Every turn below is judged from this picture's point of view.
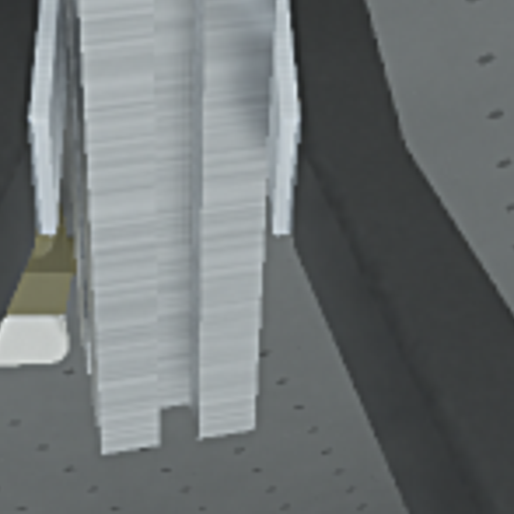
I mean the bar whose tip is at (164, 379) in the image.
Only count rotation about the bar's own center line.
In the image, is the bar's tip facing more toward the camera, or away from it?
Away
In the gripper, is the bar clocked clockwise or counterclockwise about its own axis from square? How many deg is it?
Counterclockwise, 10°
